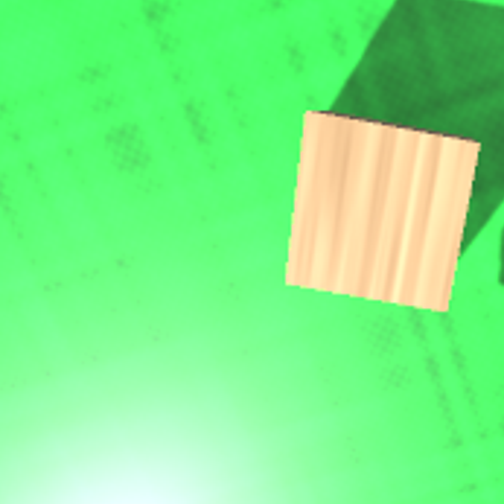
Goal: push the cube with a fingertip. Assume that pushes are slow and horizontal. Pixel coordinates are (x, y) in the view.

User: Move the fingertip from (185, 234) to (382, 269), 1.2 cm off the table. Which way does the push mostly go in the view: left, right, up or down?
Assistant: right

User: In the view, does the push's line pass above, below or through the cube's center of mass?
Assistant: Below it

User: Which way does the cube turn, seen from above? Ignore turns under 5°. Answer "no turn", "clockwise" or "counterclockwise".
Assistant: counterclockwise
